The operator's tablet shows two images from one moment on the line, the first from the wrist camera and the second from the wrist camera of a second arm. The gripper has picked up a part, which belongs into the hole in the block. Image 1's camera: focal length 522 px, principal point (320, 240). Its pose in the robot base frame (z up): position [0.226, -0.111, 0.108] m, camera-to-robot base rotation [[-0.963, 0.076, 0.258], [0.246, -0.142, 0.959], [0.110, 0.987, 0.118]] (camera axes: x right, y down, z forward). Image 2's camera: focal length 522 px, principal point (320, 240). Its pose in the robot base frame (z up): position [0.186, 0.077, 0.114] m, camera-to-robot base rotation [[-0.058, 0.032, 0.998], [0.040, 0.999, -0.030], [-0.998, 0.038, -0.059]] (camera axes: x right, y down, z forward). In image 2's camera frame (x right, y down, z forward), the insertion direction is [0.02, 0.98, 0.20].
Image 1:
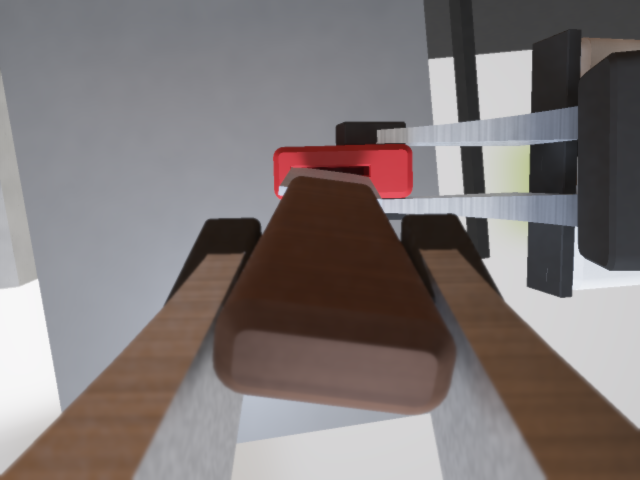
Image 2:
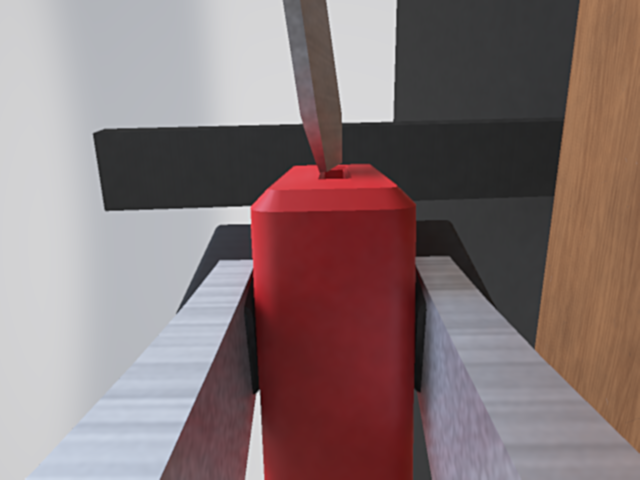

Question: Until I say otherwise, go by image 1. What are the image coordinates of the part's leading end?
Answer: (329, 172)
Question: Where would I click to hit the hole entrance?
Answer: (330, 171)
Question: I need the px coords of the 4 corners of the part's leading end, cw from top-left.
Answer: (306, 168), (353, 174), (353, 177), (306, 171)
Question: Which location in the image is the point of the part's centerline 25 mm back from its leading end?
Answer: (330, 182)
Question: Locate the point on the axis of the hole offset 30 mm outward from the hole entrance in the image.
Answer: (330, 170)
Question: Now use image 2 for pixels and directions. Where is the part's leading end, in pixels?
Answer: (331, 167)
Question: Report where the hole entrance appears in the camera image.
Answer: (334, 171)
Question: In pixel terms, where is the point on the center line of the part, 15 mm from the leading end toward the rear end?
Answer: (317, 68)
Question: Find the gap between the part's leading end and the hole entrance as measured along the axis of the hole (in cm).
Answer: 0.1
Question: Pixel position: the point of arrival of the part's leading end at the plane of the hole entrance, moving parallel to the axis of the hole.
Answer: (331, 171)
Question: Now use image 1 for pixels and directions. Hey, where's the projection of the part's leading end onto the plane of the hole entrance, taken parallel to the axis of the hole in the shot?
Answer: (329, 172)
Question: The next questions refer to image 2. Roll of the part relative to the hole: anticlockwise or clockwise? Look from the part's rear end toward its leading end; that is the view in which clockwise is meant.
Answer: clockwise
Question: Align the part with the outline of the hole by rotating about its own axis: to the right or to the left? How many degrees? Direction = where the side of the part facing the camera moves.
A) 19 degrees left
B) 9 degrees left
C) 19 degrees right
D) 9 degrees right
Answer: D
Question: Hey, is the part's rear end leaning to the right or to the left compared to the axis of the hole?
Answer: left
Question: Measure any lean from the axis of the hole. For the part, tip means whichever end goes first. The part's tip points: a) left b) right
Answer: b
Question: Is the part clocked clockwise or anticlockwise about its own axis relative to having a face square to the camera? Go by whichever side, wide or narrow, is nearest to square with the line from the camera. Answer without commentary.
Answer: clockwise
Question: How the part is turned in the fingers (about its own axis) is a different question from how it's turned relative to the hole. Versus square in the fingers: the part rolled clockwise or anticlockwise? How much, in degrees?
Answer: 9 degrees clockwise
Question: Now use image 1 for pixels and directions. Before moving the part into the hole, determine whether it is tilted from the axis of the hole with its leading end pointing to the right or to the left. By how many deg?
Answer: 0 degrees
